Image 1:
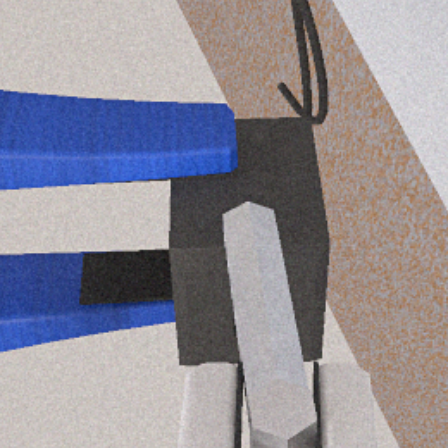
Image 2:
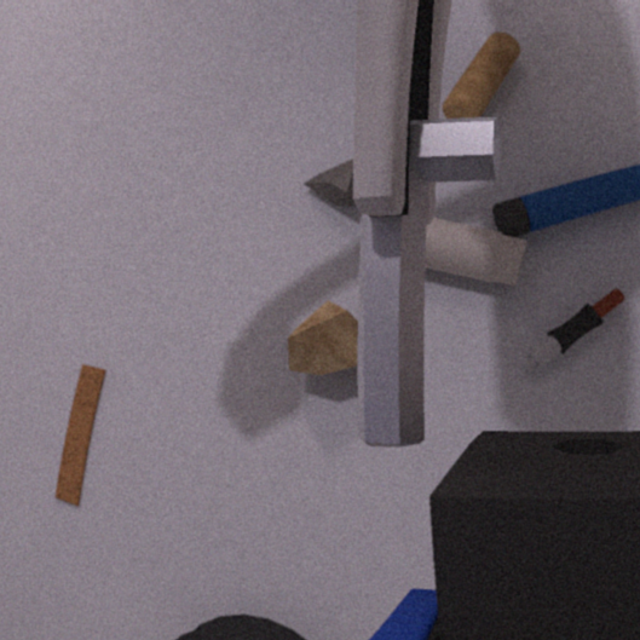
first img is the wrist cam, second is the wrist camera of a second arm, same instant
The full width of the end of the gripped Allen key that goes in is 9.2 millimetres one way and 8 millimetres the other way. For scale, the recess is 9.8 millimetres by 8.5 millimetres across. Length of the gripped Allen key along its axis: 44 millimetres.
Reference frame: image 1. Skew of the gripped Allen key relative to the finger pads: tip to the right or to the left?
left
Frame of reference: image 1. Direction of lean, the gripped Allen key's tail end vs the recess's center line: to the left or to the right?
right
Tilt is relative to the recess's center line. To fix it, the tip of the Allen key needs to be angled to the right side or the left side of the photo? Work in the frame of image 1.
It needs to be angled to the right side.
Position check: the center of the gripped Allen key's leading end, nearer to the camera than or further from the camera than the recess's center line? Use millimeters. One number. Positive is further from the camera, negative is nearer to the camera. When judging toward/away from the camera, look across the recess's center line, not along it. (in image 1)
-25.8
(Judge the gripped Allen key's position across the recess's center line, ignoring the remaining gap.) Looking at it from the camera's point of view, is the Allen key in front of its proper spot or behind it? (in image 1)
front
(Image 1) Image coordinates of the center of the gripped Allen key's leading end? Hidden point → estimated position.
(248, 220)
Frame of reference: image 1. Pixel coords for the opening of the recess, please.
(257, 326)
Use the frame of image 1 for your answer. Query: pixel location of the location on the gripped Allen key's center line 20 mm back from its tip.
(263, 316)
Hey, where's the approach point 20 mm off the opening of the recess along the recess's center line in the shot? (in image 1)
(264, 421)
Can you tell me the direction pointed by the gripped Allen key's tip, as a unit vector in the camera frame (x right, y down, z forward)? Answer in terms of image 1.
[-0.13, -0.67, 0.73]
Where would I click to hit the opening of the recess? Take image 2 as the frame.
(588, 446)
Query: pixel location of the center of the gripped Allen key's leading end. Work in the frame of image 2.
(391, 442)
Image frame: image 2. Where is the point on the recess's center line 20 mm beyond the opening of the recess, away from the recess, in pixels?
(588, 291)
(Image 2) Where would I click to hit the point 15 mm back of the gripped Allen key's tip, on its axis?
(390, 328)
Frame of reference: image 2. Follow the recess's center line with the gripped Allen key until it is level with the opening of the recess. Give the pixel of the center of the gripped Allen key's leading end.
(391, 445)
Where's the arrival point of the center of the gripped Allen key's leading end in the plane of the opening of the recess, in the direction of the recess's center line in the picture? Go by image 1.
(248, 219)
